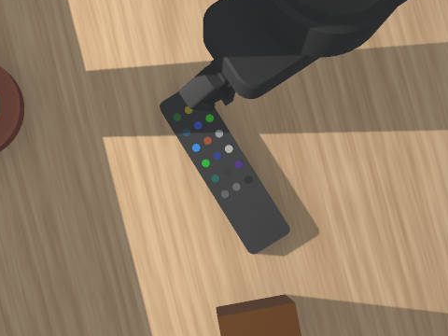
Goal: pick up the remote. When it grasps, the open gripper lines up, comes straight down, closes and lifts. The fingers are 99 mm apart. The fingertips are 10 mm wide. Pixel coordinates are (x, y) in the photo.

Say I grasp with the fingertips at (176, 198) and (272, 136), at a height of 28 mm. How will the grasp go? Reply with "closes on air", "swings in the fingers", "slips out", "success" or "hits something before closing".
closes on air
